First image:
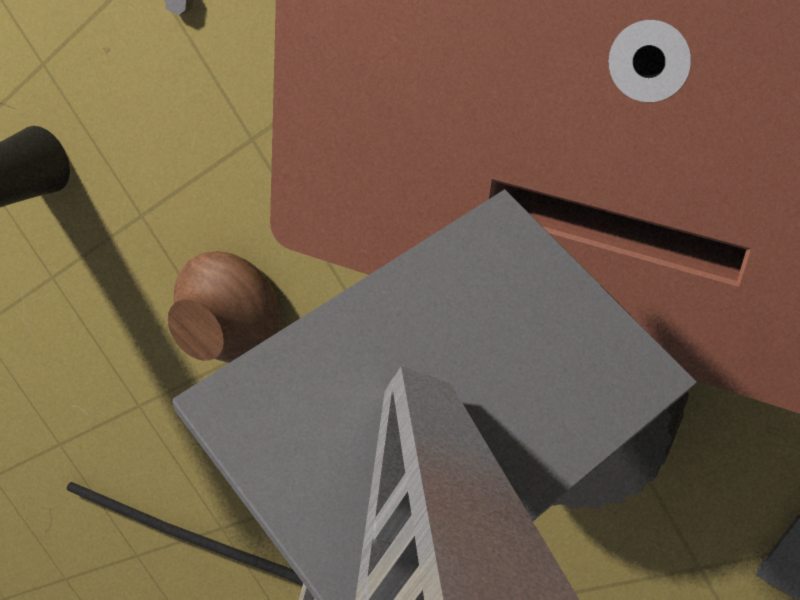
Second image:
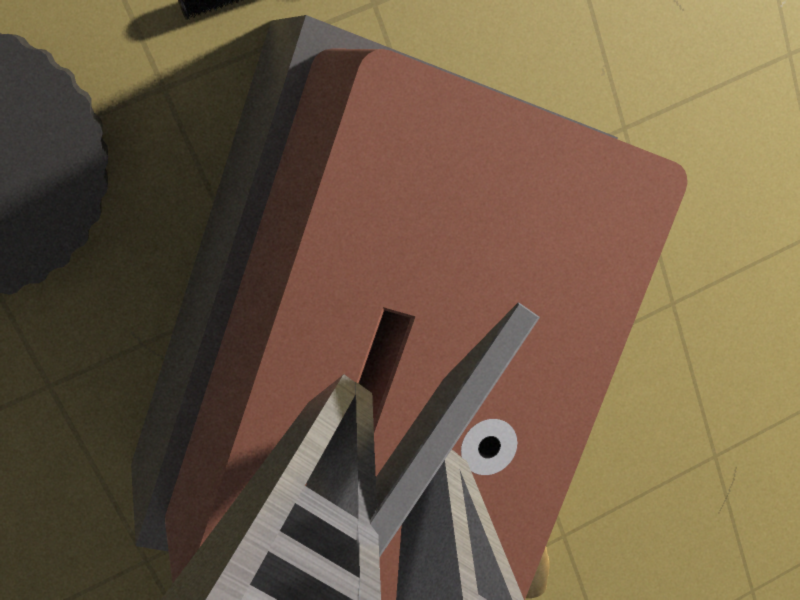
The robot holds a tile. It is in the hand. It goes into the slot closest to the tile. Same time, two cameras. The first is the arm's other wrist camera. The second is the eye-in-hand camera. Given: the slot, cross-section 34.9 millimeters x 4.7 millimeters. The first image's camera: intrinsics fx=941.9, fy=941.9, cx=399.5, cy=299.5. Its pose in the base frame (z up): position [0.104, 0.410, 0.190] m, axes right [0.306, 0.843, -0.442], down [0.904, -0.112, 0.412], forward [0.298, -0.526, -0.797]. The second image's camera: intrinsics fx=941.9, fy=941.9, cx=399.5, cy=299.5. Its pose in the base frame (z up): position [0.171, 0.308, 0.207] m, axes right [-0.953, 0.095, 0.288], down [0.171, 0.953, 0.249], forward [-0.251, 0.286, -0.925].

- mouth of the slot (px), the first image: [610, 230]
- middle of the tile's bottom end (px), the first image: [594, 285]
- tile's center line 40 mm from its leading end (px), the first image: [330, 477]
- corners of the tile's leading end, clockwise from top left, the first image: [505, 188], [697, 381], [689, 390], [501, 200]
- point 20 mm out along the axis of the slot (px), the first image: [566, 290]
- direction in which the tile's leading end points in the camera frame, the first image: [0.77, -0.50, 0.40]
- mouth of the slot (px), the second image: [362, 416]
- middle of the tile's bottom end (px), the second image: [387, 476]
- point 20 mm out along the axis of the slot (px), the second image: [398, 469]
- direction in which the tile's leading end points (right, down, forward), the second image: [-0.11, 0.24, 0.97]
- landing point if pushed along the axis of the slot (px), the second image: [357, 431]
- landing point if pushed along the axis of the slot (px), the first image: [629, 235]

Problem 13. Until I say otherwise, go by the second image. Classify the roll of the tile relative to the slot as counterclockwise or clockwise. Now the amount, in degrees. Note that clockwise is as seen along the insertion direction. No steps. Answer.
clockwise, 20 degrees

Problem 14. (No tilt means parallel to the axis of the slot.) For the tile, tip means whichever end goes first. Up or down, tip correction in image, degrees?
Up 29°

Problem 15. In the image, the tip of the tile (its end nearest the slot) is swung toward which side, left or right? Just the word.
right

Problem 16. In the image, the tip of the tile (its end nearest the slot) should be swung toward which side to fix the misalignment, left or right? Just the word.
left

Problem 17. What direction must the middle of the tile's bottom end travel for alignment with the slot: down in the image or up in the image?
up

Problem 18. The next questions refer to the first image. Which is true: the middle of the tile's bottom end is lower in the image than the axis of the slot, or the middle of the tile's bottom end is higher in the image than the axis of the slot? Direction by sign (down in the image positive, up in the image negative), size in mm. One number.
+0.2
